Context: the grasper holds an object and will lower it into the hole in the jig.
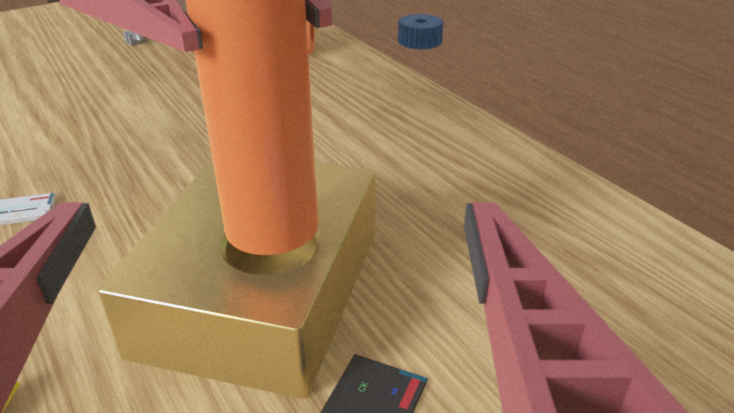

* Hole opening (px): (270, 241)
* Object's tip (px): (272, 225)
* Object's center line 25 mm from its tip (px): (266, 173)
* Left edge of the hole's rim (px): (224, 247)
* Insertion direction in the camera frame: [0.01, 0.81, 0.58]
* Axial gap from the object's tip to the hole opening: 10.3 mm
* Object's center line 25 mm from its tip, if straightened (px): (266, 173)
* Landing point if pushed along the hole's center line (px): (274, 244)
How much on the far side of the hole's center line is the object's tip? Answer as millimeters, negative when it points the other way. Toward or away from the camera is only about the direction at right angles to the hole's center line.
-2.6
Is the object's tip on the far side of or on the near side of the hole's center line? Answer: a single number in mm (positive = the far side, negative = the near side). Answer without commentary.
-2.6
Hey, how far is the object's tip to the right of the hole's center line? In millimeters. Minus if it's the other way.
1.3
